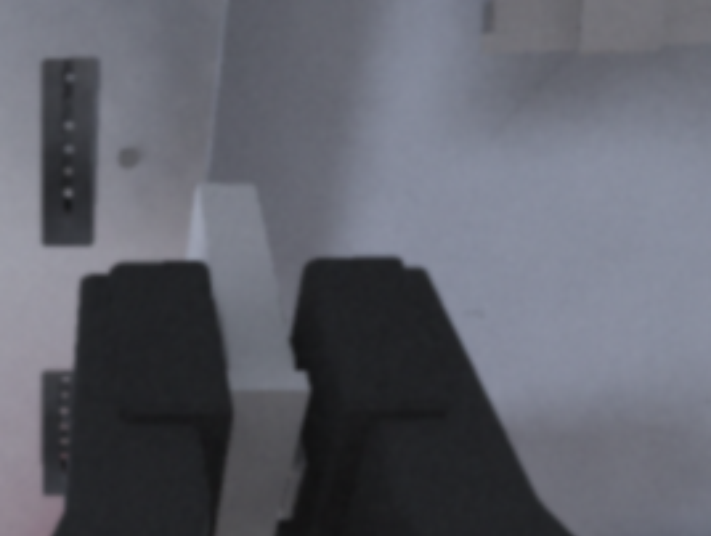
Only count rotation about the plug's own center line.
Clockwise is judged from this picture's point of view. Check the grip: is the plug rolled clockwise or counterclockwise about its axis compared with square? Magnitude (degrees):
2° clockwise

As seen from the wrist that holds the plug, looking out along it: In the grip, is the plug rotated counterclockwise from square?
no
